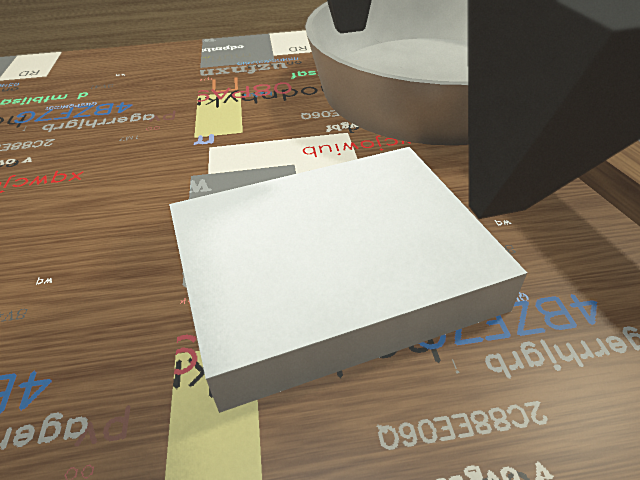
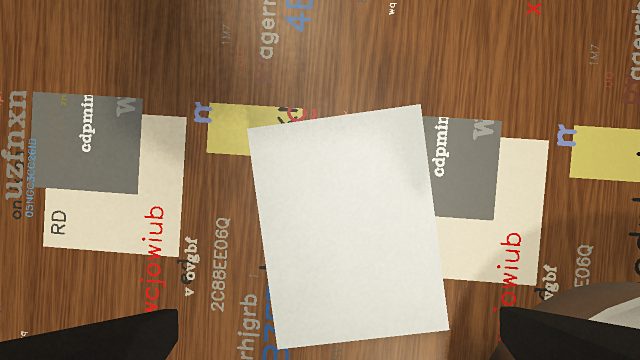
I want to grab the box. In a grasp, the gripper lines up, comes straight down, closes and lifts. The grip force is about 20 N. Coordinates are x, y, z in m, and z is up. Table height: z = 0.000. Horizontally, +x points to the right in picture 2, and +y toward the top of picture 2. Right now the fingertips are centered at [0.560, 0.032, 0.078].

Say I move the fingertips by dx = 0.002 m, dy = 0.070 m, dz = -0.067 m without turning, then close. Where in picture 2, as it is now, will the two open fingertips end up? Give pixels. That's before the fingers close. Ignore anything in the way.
[239, 132] and [438, 126]

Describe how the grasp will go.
It's held firmly, and lifts cleanly.
